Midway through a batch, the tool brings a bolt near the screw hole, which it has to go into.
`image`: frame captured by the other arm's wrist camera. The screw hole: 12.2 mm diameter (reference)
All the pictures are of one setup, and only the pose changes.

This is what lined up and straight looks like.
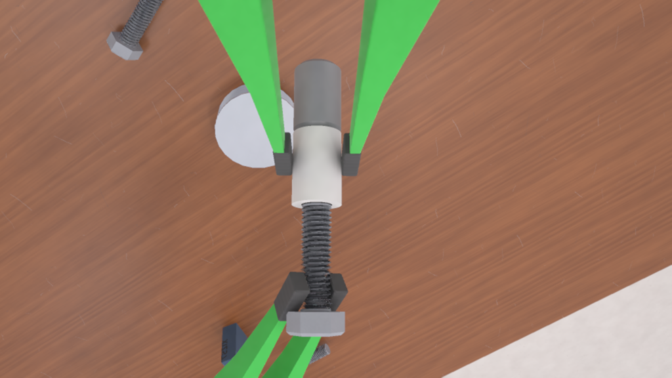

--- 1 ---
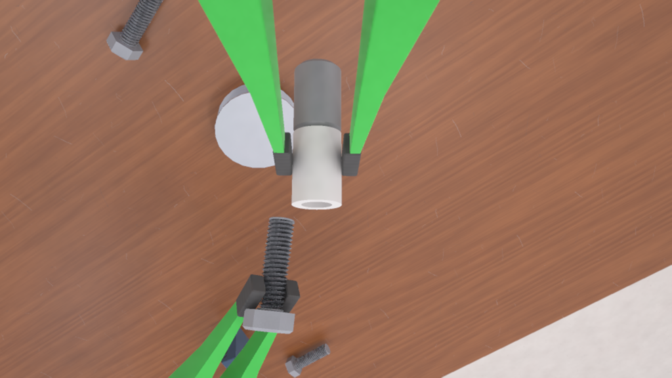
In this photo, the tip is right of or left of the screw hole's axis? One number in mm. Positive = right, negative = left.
-14.4
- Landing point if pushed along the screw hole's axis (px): [282, 218]
